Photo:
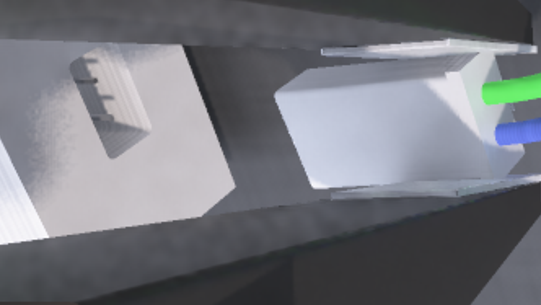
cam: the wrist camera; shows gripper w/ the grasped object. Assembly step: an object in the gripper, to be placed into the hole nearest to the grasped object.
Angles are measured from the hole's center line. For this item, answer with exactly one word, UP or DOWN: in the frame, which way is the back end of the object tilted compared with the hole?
UP
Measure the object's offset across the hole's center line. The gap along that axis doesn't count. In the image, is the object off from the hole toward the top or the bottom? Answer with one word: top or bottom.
bottom
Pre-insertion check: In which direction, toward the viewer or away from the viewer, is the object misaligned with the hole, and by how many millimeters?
Away from the viewer, 3 mm
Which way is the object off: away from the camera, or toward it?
away
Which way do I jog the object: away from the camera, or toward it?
toward
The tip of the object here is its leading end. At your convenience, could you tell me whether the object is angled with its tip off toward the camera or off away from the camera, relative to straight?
Away
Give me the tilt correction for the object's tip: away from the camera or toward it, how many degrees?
Toward the camera, 3°
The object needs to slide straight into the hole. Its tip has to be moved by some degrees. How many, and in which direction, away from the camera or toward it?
3 degrees, toward the camera.
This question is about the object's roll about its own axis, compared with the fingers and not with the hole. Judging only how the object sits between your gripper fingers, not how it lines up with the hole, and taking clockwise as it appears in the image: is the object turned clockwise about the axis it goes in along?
No
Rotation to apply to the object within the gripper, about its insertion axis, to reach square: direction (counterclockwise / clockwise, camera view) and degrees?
clockwise, 25°
